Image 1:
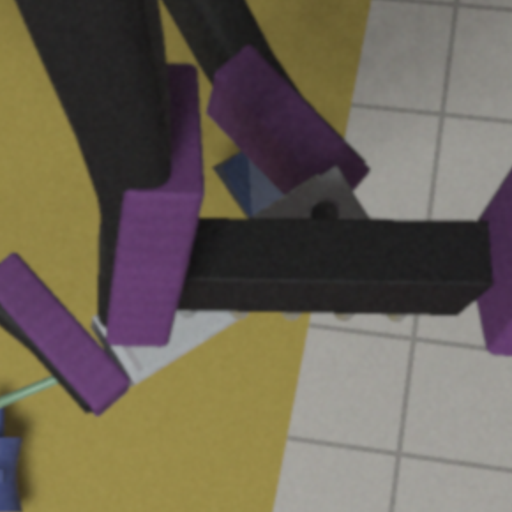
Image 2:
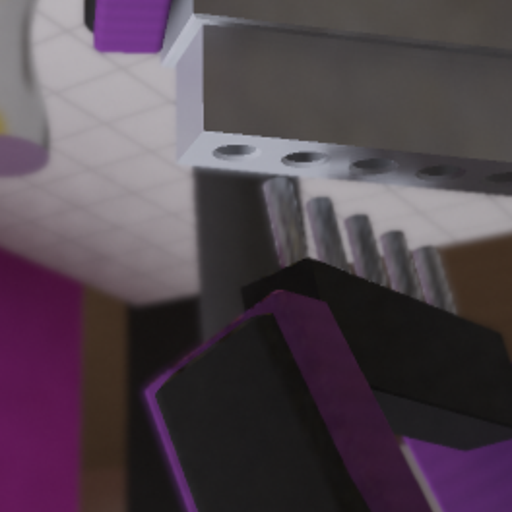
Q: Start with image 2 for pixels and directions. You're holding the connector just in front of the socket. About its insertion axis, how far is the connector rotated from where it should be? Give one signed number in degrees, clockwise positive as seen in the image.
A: +34°
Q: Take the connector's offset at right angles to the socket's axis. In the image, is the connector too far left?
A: Yes
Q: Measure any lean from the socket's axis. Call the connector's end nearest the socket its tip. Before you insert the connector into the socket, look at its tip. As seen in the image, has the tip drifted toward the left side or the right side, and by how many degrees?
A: The left side, 10 degrees
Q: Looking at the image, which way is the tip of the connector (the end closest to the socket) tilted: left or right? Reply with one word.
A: left
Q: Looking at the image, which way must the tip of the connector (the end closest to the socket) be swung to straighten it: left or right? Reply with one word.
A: right
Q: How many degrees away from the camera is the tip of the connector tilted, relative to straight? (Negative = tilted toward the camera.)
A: 8°
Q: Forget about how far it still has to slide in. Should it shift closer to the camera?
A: Yes
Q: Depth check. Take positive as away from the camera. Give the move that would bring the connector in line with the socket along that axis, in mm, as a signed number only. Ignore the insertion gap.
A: -10
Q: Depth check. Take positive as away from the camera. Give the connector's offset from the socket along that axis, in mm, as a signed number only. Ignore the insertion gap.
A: +10
